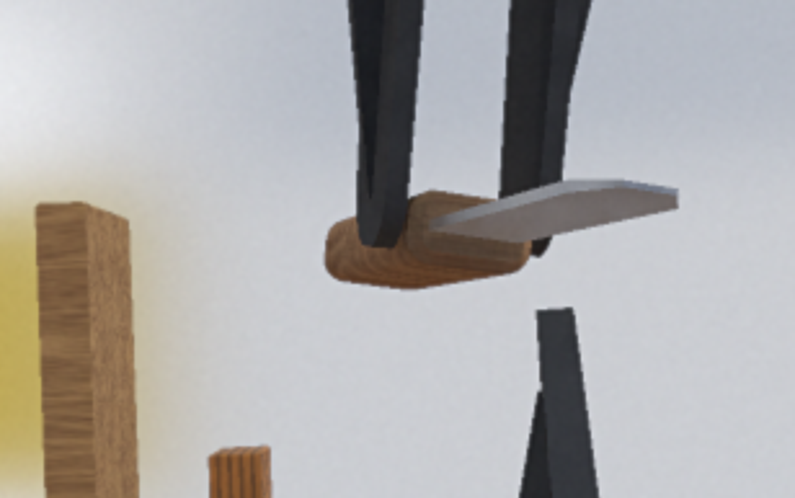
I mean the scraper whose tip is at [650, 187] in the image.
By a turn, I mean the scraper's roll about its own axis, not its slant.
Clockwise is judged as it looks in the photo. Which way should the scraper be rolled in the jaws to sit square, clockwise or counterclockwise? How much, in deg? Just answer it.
counterclockwise, 4 degrees
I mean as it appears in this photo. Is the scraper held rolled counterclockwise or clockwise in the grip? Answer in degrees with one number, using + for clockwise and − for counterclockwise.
4
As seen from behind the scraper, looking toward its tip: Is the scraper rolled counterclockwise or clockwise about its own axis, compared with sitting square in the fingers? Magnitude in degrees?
counterclockwise, 4 degrees
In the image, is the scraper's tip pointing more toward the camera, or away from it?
toward
